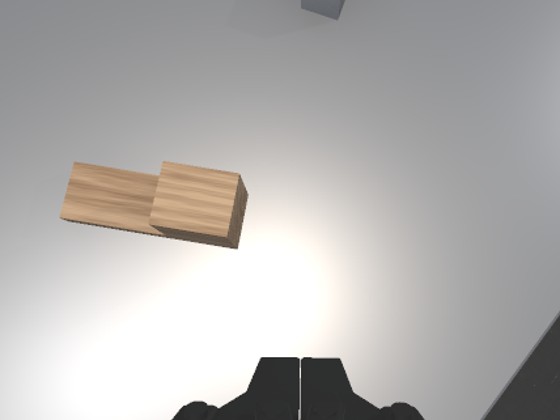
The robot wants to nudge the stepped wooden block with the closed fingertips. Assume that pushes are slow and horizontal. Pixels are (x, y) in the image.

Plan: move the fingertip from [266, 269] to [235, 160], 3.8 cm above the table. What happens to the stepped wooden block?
It slides, and turns counterclockwise by about 30° (seen from above).

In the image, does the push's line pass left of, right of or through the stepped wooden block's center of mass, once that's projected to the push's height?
Right of it
